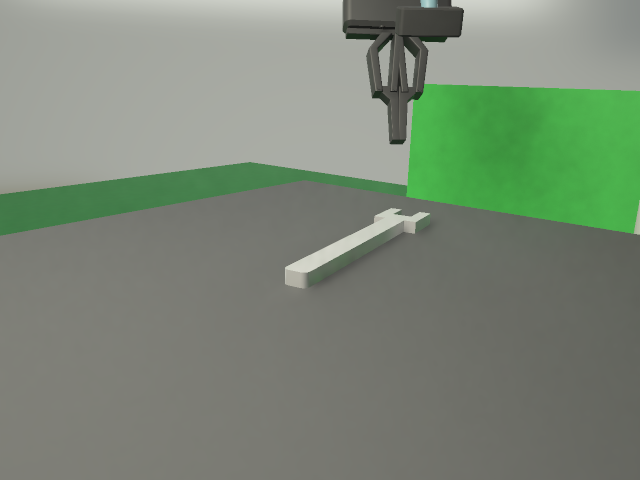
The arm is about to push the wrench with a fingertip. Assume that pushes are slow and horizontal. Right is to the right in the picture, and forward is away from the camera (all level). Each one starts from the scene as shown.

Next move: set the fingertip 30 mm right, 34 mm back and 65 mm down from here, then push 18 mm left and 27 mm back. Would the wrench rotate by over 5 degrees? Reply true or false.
false

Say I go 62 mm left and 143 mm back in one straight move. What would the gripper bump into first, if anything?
Nothing
